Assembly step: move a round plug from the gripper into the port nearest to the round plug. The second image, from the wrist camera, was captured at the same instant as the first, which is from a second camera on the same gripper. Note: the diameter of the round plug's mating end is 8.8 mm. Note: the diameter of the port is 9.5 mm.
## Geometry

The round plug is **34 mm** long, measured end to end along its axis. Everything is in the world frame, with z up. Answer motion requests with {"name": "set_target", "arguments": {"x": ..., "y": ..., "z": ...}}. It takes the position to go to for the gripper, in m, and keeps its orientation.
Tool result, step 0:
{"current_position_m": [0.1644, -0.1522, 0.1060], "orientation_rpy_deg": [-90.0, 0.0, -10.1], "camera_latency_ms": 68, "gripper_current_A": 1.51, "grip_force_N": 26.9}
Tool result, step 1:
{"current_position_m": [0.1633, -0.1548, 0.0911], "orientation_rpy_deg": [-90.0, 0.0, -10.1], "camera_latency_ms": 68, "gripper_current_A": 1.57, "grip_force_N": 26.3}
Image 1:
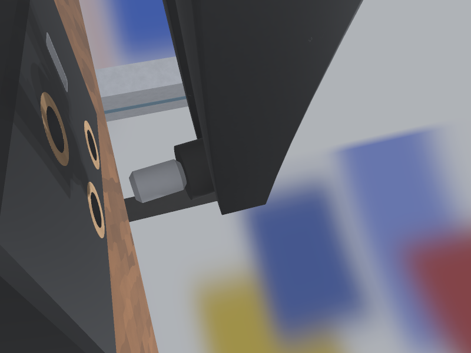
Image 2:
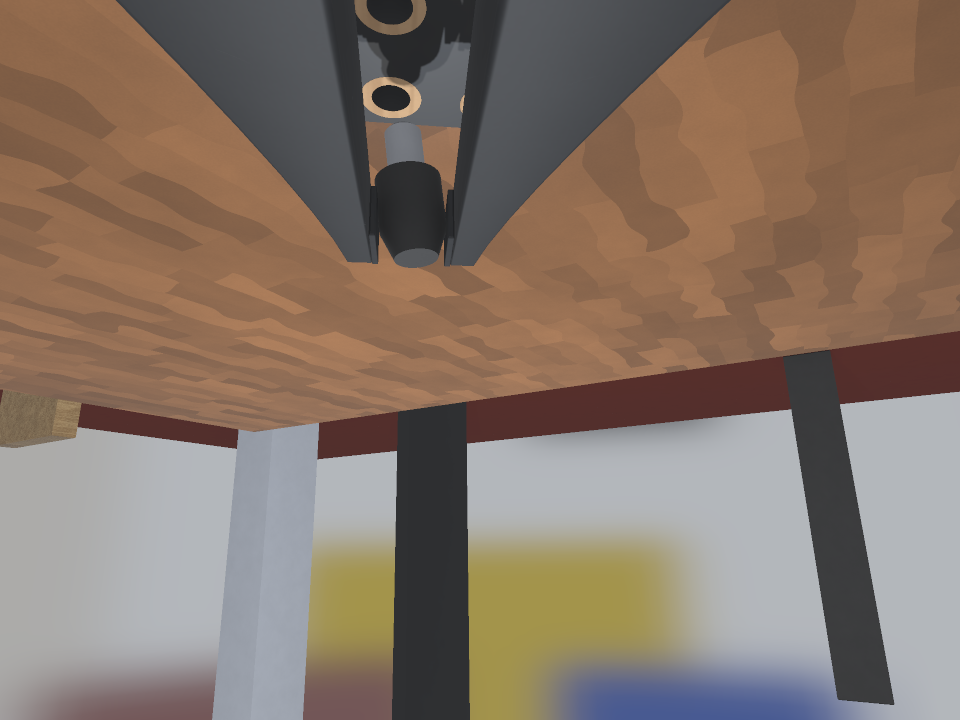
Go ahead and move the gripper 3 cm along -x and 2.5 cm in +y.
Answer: {"name": "set_target", "arguments": {"x": 0.1333, "y": -0.1298, "z": 0.0911}}
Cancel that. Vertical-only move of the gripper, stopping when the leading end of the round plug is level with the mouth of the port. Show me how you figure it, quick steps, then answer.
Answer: Now at [0.1633, -0.1548, 0.0911]
Move by [0.0000, 0.0000, -0.0099]
x: 0.1633 + 0.0000 = 0.1633
y: -0.1548 + 0.0000 = -0.1548
z: 0.0911 - 0.0099 = 0.0812
So: {"name": "set_target", "arguments": {"x": 0.1633, "y": -0.1548, "z": 0.0812}}
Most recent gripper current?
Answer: 1.57 A
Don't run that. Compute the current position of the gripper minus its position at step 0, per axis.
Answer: [-0.0011, -0.0026, -0.0149]
